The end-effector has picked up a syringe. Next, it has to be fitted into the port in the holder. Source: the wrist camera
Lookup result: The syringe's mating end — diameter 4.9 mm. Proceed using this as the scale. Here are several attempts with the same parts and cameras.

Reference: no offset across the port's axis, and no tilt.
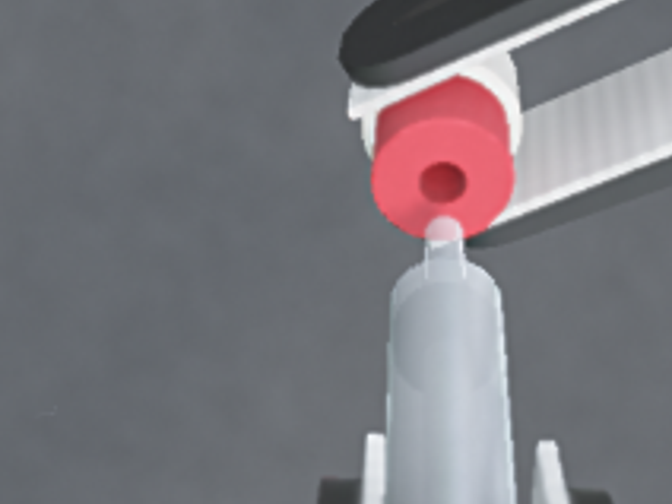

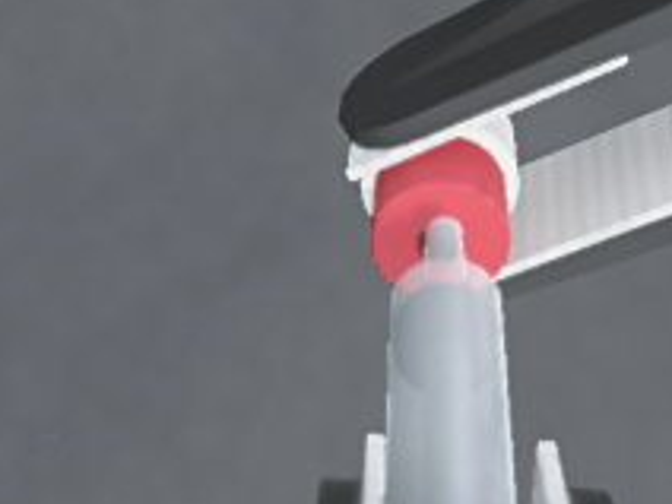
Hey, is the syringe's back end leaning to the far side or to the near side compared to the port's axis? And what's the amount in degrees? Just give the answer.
0.0°

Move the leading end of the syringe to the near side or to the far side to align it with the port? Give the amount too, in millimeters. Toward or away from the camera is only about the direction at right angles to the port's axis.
7.7 mm to the far side

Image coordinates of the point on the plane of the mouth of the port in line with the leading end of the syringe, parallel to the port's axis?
(442, 191)

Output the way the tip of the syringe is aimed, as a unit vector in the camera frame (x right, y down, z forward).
[0.09, -0.59, 0.80]

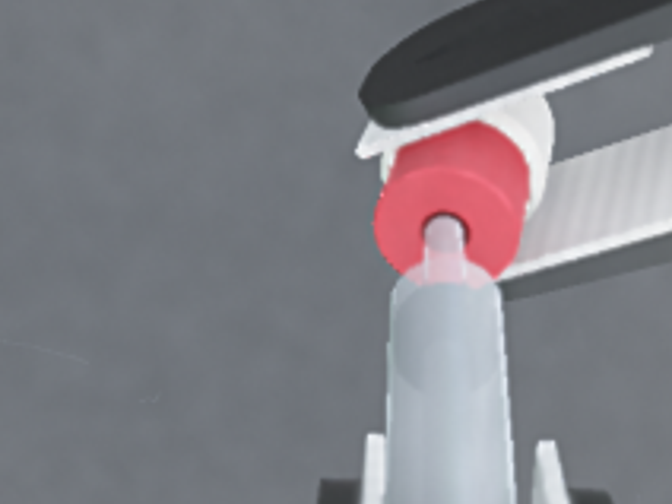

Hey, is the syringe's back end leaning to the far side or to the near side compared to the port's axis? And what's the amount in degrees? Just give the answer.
2.3° to the near side

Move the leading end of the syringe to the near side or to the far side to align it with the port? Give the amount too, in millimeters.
1.4 mm to the far side

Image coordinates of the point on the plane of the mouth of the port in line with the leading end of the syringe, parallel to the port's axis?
(446, 222)

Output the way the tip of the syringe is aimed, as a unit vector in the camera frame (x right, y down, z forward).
[0.09, -0.59, 0.80]

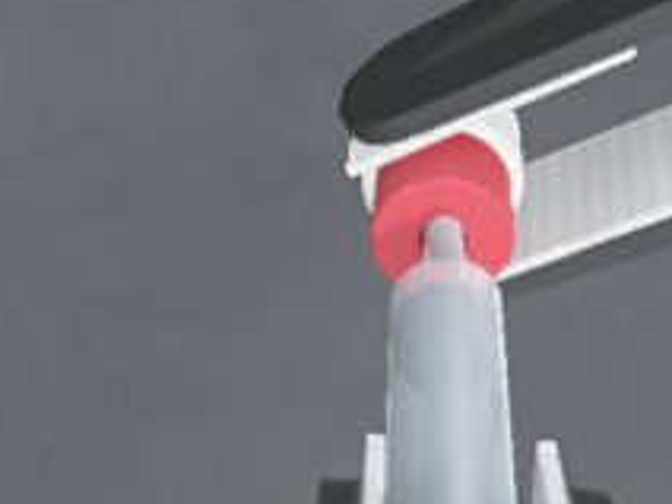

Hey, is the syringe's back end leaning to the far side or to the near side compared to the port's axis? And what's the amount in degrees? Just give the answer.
0.0°

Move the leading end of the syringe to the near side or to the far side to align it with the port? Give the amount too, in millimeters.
4.8 mm to the far side

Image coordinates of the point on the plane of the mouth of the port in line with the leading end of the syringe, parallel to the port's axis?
(443, 208)

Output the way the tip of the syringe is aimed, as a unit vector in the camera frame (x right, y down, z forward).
[0.09, -0.59, 0.80]

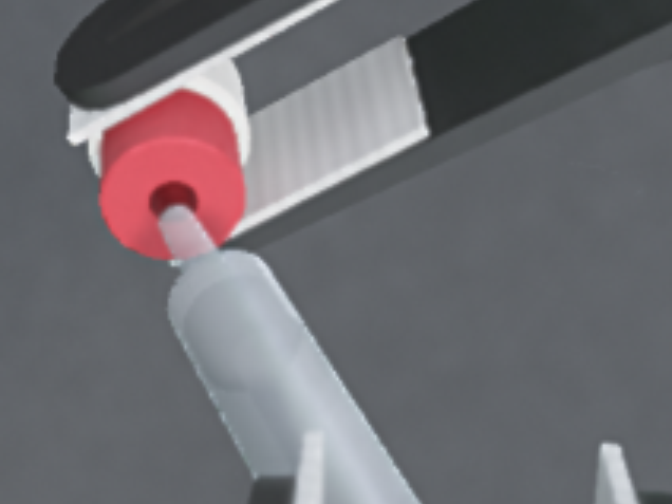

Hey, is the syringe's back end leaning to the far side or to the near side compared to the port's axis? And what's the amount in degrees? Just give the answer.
3.0° to the far side

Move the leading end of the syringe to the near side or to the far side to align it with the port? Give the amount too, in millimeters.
3.0 mm to the far side

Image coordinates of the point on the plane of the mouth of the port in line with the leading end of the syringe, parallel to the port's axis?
(172, 180)

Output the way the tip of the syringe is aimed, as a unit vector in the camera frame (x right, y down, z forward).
[-0.37, -0.60, 0.71]

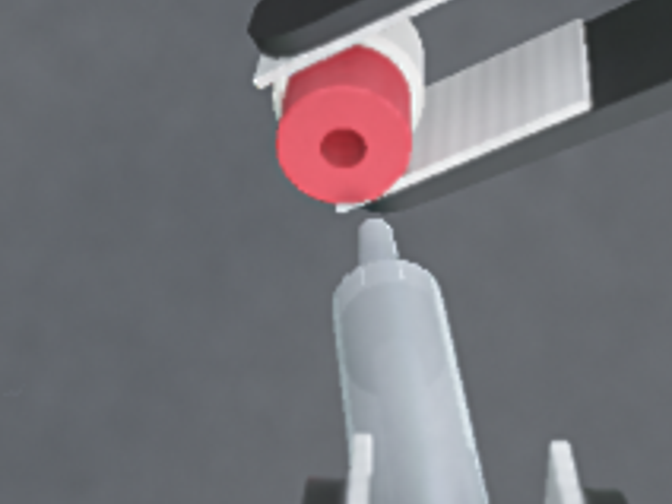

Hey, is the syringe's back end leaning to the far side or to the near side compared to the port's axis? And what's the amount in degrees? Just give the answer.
0.6° to the near side

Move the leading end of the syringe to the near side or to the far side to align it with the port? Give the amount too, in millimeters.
0.7 mm to the far side

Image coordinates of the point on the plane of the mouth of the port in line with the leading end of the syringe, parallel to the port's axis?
(378, 145)

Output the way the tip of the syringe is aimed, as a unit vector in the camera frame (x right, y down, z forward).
[-0.03, -0.59, 0.81]

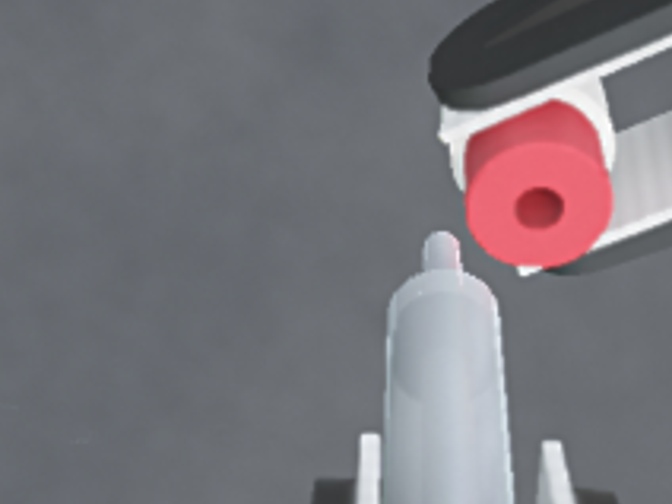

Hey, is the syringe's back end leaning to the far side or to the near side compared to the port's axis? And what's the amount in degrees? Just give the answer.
1.2° to the near side

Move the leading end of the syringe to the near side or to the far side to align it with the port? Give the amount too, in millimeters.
0.2 mm to the near side

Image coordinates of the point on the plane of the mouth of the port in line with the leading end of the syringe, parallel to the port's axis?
(440, 218)

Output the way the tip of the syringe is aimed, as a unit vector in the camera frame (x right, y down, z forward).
[0.09, -0.56, 0.82]

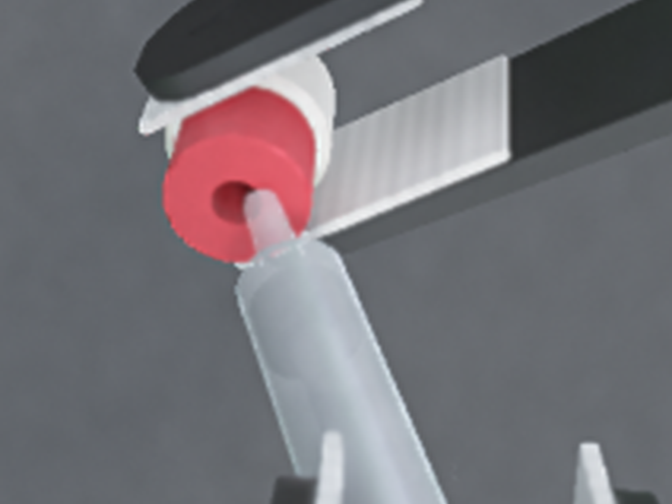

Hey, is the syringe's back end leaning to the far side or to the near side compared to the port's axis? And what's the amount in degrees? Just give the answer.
1.4° to the far side

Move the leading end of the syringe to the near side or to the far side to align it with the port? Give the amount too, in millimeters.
1.6 mm to the far side

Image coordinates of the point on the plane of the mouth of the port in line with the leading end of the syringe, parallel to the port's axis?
(261, 195)

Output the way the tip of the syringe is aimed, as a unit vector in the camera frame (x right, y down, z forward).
[-0.22, -0.64, 0.74]
